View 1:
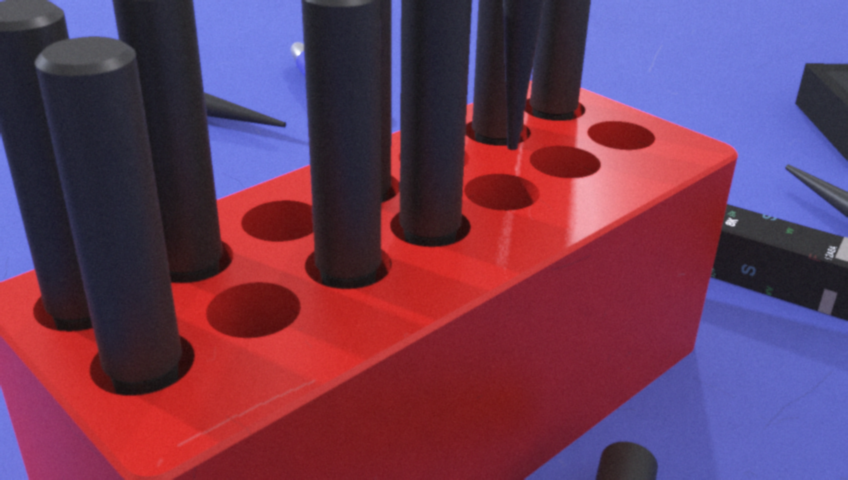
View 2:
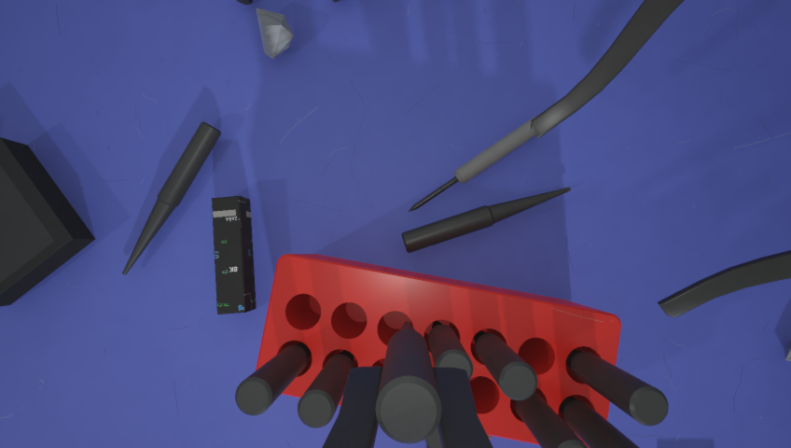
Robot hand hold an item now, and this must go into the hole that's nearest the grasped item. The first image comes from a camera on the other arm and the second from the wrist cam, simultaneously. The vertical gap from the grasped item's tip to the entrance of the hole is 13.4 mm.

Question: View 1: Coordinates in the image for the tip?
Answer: (512, 148)
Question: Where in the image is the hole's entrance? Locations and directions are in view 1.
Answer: (501, 191)
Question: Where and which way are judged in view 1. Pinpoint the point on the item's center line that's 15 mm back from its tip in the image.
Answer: (518, 74)
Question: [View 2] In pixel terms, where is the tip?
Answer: (407, 323)
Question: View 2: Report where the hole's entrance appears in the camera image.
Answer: (395, 329)
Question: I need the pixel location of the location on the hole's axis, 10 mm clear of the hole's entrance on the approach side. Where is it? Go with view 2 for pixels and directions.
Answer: (394, 333)
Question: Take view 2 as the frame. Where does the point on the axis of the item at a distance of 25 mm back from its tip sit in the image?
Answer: (407, 335)
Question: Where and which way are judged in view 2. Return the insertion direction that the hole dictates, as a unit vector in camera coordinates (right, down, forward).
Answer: [0.03, 0.07, 1.00]
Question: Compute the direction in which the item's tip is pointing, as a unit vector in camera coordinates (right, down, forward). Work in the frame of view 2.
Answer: [0.02, 0.07, 1.00]
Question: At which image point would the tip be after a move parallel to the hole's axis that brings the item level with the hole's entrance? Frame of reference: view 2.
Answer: (407, 318)
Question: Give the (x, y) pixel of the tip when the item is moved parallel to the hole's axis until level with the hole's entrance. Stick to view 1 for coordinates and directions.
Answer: (507, 208)
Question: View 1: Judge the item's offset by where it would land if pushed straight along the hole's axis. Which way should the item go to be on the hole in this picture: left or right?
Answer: left
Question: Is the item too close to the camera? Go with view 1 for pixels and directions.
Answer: Yes.
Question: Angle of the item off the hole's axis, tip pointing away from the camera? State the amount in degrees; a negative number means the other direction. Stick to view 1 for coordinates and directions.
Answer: 0
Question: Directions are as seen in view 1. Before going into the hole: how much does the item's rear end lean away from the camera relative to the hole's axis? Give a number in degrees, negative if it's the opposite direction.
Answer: 0
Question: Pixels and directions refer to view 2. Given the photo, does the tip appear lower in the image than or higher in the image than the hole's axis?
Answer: Higher
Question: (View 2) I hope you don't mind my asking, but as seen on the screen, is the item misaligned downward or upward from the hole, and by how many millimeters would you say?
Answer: Upward, 4.6 mm
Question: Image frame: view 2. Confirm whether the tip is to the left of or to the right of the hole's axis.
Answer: Right
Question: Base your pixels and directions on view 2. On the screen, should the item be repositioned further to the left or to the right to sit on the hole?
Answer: It should be repositioned further to the left.
